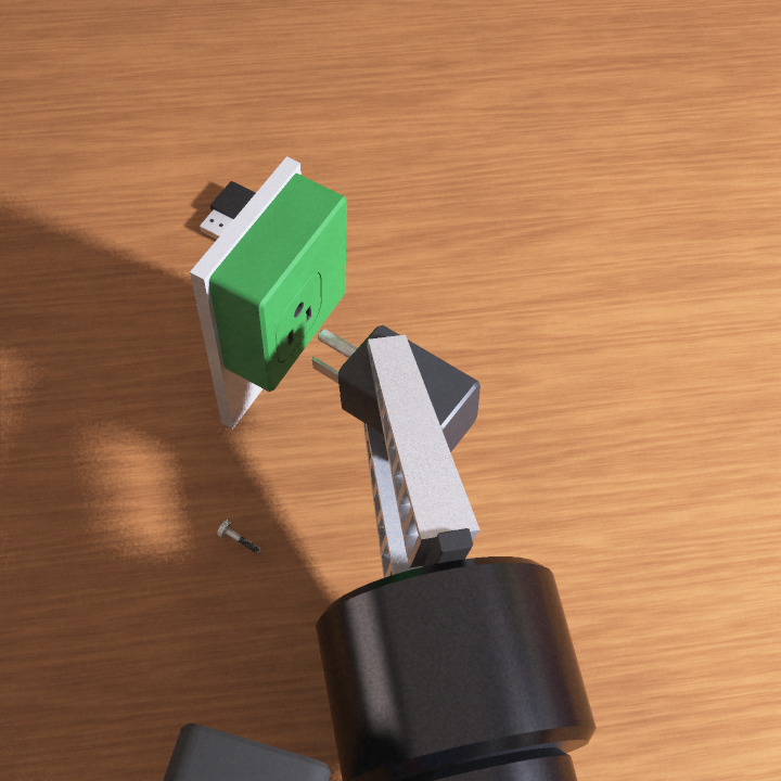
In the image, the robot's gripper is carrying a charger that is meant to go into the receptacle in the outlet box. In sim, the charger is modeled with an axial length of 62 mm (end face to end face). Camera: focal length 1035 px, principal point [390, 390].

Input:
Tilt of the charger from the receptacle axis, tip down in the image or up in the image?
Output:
up
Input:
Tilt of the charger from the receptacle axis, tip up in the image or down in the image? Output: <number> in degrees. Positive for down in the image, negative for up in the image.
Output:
-3
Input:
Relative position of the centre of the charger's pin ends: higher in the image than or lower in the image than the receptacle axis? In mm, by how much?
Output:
4.2 mm lower
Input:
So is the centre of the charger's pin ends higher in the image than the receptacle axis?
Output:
no
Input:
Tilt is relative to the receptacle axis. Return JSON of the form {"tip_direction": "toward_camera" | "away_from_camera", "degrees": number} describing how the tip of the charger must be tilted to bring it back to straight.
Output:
{"tip_direction": "toward_camera", "degrees": 7}
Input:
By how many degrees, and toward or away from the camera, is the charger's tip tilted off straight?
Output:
7 degrees, away from the camera.
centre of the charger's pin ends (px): [322, 342]
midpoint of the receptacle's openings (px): [299, 318]
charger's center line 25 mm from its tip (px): [375, 375]
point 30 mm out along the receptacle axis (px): [367, 353]
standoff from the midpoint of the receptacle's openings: 12.8 mm
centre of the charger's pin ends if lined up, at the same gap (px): [328, 333]
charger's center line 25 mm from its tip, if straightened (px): [379, 373]
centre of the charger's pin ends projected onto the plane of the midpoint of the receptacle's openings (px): [293, 327]
